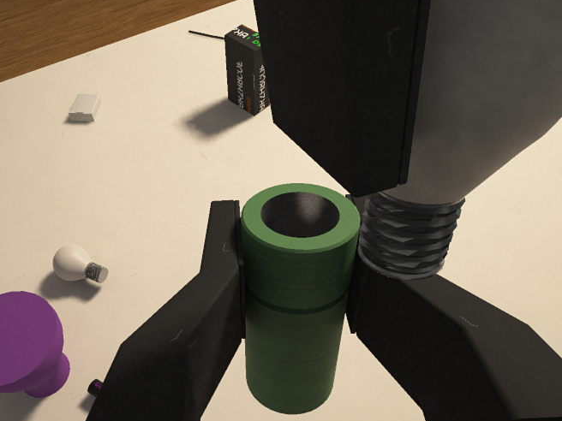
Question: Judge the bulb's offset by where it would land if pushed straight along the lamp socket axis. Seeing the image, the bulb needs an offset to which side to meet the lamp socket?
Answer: The left
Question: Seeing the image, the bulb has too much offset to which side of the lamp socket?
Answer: The right
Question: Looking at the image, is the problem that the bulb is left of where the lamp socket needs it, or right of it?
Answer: It's right of it.
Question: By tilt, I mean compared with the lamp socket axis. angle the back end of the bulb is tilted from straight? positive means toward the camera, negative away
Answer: -4°
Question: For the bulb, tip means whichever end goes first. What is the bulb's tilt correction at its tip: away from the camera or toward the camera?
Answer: The tip needs 4° away from the camera.
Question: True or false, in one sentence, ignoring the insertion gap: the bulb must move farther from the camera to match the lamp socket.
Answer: True, it must move farther from the camera.
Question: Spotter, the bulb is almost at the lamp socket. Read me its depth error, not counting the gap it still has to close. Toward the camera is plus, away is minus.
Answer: +11.3 mm
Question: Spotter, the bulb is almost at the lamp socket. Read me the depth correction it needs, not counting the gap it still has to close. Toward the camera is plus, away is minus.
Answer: -11.3 mm
